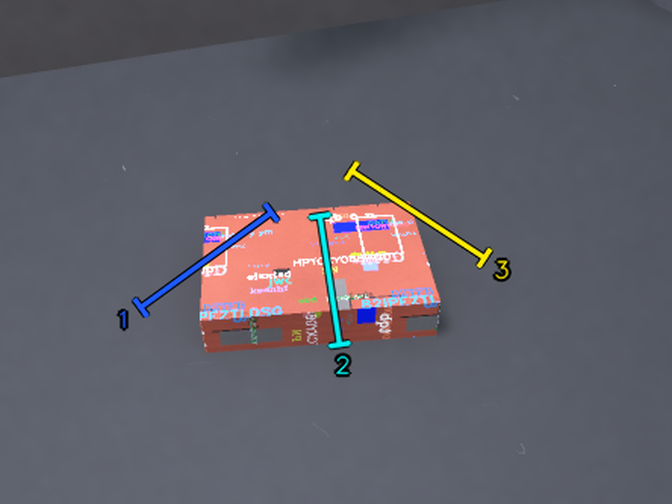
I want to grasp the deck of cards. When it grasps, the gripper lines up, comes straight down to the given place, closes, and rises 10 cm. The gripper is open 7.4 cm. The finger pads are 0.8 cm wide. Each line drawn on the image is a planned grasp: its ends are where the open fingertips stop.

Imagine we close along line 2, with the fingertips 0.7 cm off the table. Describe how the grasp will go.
It's held firmly, and lifts cleanly.
